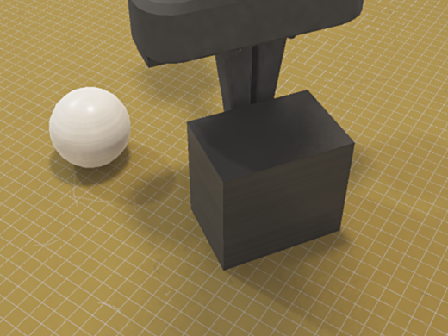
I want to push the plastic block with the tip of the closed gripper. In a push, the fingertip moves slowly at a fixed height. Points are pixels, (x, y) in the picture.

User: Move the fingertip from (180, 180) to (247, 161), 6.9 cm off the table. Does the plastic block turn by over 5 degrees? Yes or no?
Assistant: Yes
